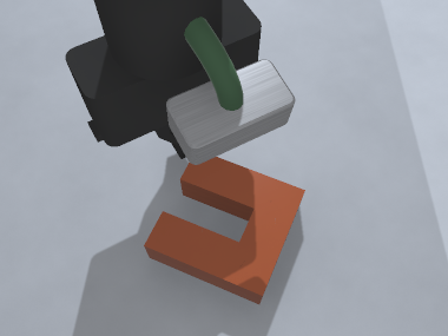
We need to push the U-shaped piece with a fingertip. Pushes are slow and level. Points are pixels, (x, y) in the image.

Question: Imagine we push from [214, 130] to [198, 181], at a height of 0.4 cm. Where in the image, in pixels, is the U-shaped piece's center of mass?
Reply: [232, 226]

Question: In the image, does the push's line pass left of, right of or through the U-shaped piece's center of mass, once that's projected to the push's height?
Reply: Left of it

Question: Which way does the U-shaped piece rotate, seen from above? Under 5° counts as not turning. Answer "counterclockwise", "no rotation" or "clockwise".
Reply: counterclockwise
